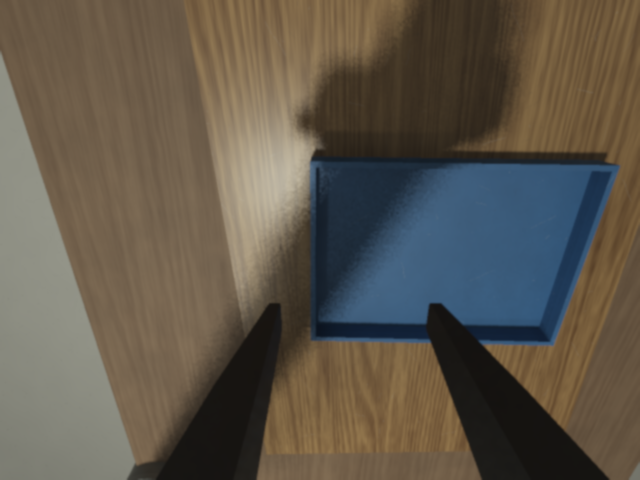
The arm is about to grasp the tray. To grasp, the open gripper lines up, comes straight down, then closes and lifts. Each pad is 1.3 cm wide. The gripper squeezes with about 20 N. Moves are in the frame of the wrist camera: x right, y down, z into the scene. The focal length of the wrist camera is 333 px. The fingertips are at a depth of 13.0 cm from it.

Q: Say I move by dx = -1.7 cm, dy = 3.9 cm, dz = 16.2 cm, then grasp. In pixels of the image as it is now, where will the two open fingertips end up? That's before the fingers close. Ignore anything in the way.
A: (283, 317) and (348, 317)

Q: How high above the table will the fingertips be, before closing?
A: 0.9 cm

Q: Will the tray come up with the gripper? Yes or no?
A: Yes

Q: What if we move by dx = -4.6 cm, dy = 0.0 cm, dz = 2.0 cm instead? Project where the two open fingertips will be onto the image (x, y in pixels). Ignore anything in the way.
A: (185, 304) and (310, 304)

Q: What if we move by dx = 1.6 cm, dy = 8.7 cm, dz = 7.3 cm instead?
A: (321, 429) and (415, 430)

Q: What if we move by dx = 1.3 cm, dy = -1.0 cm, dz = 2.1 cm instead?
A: (315, 283) and (441, 283)

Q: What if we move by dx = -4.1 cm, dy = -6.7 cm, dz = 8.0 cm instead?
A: (231, 181) and (321, 180)
